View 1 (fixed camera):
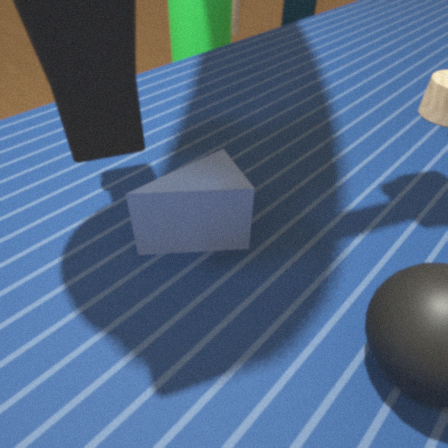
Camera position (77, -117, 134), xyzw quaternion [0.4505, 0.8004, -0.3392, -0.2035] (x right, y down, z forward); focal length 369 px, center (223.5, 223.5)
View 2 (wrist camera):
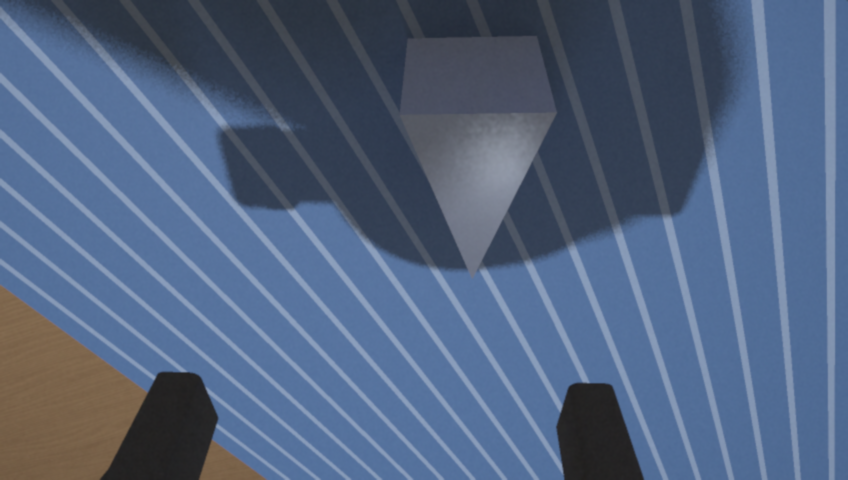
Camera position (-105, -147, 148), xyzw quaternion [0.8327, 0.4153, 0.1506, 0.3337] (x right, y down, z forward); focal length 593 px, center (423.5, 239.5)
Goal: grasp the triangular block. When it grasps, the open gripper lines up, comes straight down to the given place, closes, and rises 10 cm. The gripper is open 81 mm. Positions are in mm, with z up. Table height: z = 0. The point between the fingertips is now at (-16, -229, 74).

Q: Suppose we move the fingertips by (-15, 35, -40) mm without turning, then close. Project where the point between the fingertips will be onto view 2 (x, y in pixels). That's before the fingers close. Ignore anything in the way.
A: (467, 182)

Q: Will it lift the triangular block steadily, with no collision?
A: Yes.
